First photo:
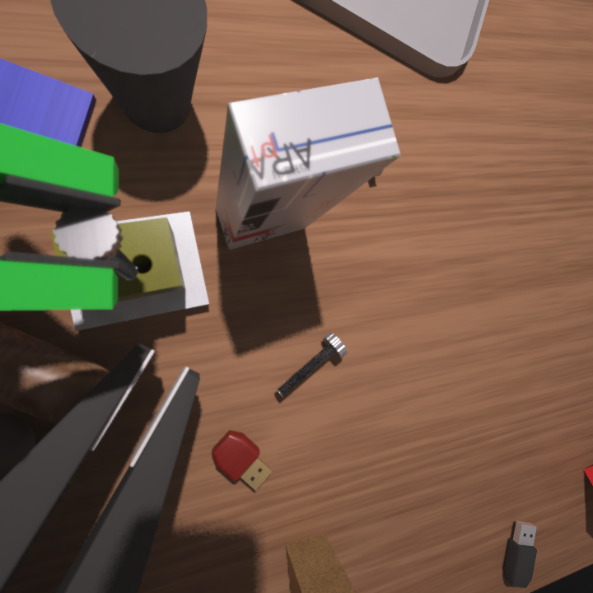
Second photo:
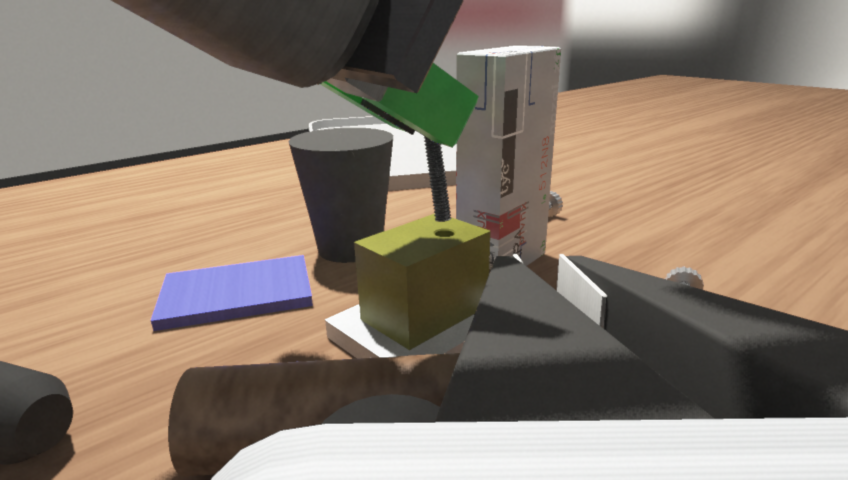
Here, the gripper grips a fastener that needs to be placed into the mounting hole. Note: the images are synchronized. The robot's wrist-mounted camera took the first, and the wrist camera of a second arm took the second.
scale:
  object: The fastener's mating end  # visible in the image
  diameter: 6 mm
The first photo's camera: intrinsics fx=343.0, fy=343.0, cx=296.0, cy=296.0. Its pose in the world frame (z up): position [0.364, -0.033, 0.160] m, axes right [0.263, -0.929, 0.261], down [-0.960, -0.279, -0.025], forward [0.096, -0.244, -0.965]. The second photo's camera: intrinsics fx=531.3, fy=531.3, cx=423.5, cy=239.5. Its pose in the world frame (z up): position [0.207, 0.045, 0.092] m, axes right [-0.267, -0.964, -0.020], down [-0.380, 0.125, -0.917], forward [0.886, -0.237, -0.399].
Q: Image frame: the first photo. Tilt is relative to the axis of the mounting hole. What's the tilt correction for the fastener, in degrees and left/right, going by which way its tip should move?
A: 3° left
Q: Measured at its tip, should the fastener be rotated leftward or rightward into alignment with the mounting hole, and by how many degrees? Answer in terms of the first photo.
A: Leftward, 3°
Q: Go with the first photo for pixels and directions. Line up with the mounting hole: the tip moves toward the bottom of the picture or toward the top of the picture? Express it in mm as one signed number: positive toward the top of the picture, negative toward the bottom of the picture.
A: 4
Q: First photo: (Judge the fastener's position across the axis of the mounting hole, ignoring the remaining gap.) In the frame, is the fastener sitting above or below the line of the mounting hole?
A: Below
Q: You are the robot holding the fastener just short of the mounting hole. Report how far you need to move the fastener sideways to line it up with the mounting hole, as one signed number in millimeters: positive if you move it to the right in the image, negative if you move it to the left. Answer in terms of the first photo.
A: +3 mm
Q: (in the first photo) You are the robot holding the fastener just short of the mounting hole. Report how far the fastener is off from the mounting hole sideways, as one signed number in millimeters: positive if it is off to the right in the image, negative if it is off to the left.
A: -3 mm
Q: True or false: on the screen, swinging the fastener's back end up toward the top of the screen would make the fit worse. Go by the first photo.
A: True
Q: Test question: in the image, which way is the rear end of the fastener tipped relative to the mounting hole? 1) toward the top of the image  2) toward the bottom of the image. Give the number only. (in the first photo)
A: 1
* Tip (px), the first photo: (129, 272)
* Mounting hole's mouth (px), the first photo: (141, 264)
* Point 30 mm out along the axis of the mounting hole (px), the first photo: (124, 252)
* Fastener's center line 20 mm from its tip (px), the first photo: (112, 256)
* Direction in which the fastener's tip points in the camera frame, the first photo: [-0.21, 0.18, 0.96]
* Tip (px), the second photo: (443, 219)
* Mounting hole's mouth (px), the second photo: (444, 232)
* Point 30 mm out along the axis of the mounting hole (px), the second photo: (444, 149)
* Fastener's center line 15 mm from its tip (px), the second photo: (437, 176)
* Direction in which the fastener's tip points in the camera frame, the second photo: [0.14, 0.94, 0.30]
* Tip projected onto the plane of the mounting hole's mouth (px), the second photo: (443, 238)
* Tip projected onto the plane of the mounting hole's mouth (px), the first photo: (133, 274)
